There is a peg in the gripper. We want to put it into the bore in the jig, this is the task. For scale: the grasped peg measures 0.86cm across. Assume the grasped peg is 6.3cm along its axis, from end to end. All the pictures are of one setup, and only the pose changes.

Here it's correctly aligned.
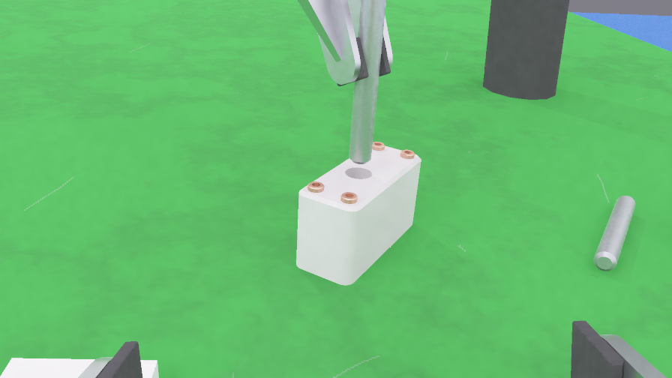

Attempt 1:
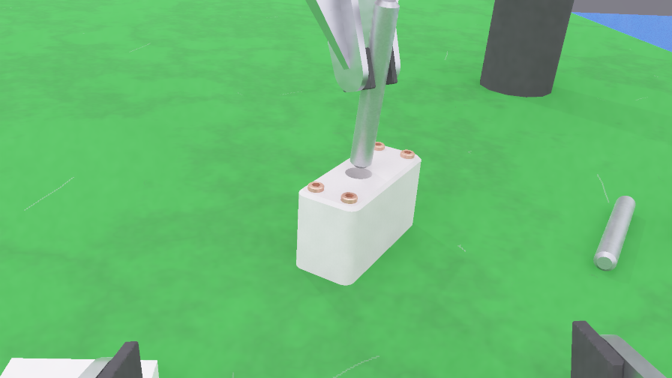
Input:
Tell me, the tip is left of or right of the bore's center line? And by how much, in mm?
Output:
0.3 mm right
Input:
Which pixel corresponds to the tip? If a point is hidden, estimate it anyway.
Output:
(360, 164)
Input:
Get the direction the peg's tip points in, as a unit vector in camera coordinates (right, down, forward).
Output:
[-0.12, 0.84, 0.53]

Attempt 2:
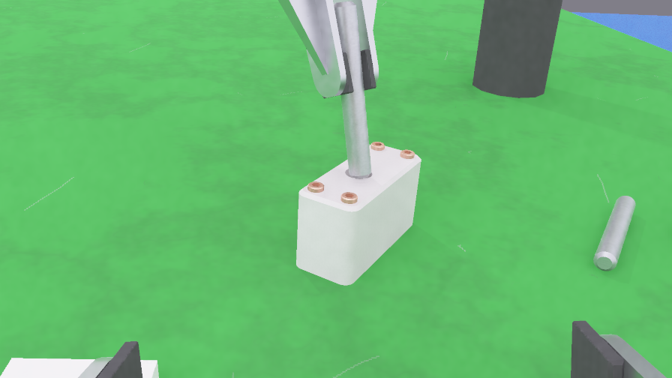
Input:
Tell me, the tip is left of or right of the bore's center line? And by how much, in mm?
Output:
0.9 mm right
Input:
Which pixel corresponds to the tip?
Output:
(360, 176)
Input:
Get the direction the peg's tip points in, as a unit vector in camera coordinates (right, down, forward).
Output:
[0.11, 0.95, 0.31]

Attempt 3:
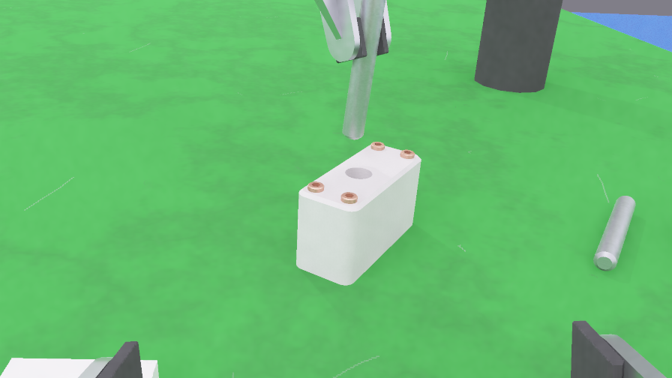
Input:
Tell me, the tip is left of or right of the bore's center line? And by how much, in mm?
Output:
3.6 mm left
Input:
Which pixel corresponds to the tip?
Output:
(352, 136)
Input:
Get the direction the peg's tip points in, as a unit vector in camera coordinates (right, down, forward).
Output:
[-0.13, 0.88, 0.47]
